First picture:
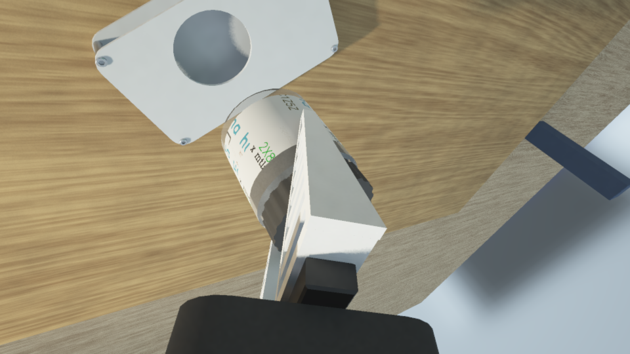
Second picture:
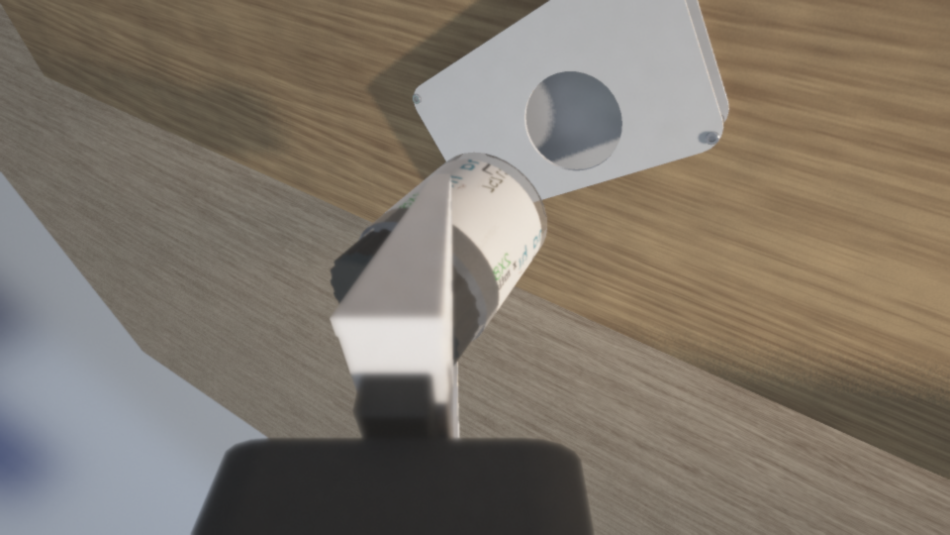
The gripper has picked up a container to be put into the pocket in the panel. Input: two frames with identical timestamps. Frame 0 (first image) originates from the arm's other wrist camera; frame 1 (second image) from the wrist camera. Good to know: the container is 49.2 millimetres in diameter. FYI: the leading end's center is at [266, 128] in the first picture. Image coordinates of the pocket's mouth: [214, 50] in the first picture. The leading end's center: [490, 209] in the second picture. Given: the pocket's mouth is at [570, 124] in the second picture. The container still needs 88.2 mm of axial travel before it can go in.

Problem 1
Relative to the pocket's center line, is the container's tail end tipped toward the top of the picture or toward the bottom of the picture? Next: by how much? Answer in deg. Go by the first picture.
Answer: up, 0.1 degrees
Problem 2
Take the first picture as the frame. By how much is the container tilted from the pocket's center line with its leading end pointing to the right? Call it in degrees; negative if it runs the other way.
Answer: 0.0
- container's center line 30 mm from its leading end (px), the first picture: [291, 166]
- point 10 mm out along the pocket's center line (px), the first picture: [219, 57]
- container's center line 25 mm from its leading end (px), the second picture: [457, 245]
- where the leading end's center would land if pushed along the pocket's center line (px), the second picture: [568, 123]
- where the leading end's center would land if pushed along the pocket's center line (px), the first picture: [216, 51]
